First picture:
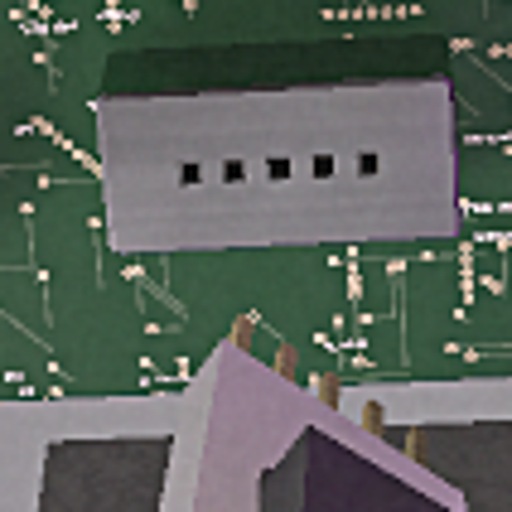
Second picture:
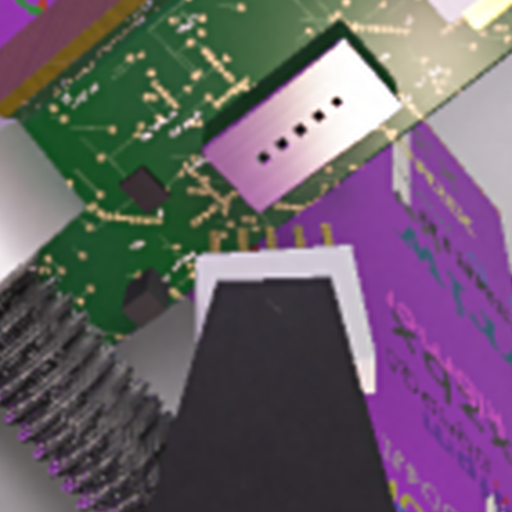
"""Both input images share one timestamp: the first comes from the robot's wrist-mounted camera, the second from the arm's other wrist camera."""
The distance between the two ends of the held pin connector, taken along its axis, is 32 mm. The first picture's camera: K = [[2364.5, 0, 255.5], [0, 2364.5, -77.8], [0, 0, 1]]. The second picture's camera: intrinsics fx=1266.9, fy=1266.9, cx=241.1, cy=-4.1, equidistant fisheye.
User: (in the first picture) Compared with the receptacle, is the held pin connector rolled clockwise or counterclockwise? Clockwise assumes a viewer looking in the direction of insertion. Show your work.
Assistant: Across its tip, its midline runs from [236, 319] to [422, 439]
Matched to the receptacle, that would run from [217, 383] to [442, 376]
So it's rolled about 38° clockwise
So: Clockwise

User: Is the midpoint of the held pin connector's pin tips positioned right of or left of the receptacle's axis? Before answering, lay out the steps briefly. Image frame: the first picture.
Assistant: Tip at [329, 380], receptacle at [279, 168]
Gap along the axis ≈ 29.1 mm
Pushed straight in, it lands at [328, 192]
Its miss has a component of 48.9 px right
Scale that way ≈ 12.76 px/mm
Offset = 48.9 / 12.76 = 3.8 mm
So: Right

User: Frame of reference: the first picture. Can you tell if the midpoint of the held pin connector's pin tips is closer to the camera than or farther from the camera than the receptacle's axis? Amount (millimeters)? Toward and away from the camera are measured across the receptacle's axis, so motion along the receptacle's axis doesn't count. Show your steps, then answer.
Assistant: The first picture: tip at [329, 380], receptacle at [279, 168]
The second picture: tip at [270, 231], receptacle at [300, 130]
Let g be the gap along the axis, d the offset away from the first picture's camera, and s the offset to the right in the first picture
s ≈ 3.8 mm
In the first picture it looks 13.9 mm out along the axis: 0.42 g + 0.91 d - 0.02 s = 13.9
In the second picture it looks 12.6 mm out along the axis: 0.42 g - 0.76 d + 0.5 s = 12.6
Solving: g = 29.0 mm, d = 2.0 mm
So: 2.0 mm farther
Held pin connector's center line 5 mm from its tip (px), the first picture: [326, 415]
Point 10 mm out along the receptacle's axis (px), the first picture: [277, 225]
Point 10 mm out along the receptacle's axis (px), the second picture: [301, 160]
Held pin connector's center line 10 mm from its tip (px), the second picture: [274, 272]
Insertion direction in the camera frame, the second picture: [0.02, -0.32, 0.95]
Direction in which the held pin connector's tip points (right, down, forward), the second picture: [-0.04, -0.33, 0.94]
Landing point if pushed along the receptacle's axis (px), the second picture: [270, 134]
